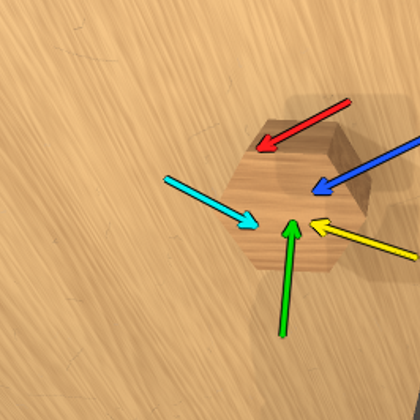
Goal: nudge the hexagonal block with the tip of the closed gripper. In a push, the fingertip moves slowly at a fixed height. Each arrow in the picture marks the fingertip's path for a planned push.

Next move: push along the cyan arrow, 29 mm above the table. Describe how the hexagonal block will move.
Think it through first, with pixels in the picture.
The push goes from (166, 179) to (254, 225).
In the picture, it goes mostly right.
The center of mass is at (297, 194). Projected to the push's height, it's at (292, 208).
The push's line passes below the center of mass.
Pushing right, below the center of mass, turns it counterclockwise.
Answer: It slides, and turns counterclockwise by about 25° (seen from above).
